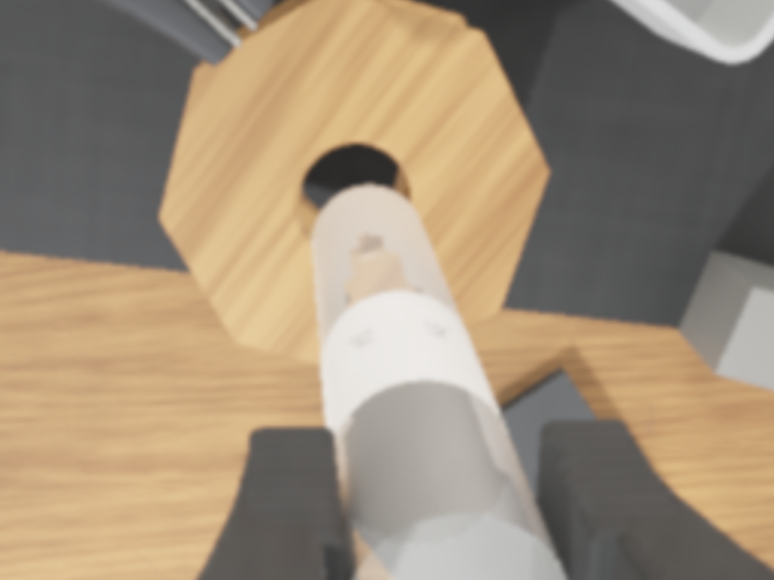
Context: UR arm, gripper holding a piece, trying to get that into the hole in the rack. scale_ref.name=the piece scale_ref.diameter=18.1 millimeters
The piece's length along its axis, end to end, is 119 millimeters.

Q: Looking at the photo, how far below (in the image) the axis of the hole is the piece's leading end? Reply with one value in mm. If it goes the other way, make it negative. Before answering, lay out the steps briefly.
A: Tip at (367, 240), hole at (355, 200)
Gap along the axis ≈ 31.7 mm
Pushed straight in, it lands at (357, 197)
Its miss has a component of 3.1 px toward the top of the picture
Scale that way ≈ 5.42 px/mm
Offset = 3.1 / 5.42 = 0.6 mm
=> -0.6
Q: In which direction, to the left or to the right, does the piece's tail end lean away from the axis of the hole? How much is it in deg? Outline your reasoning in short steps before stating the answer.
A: Tip at (367, 240)
50 mm back along its center line: (391, 339)
If it were straight, that would be at (390, 339)
The difference has a component of 1.0 px to the right
At about 7.84 px/mm, that's 1.0 / 7.84 = 0.1 mm
Its tail end leans asin(0.1 / 50) = 0° that way
=> 0°
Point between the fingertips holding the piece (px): (434, 526)
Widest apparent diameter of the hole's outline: 115 px
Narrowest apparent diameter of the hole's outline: 111 px
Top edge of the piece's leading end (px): (368, 190)
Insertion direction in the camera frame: [-0.01, -0.42, 0.91]
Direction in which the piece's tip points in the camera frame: [-0.01, -0.42, 0.91]
